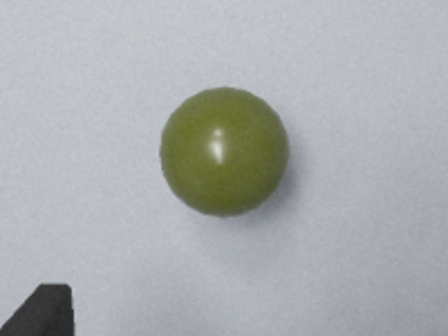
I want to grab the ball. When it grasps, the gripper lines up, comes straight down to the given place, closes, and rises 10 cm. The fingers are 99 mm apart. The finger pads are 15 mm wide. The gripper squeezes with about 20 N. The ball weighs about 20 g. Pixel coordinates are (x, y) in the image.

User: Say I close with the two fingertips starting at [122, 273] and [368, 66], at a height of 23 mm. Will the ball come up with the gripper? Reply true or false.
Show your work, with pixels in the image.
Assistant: Way in: clear.
The fingers overlap it by 17 mm from their tips.
Width at the pads: 38 mm
Once gripped, the pads press on it about 10° from head-on.
Weight: about 20 g
Center of mass: [224, 152], 8 mm horizontally from the middle of where it's gripped
The pads can hold that.
Answer: true
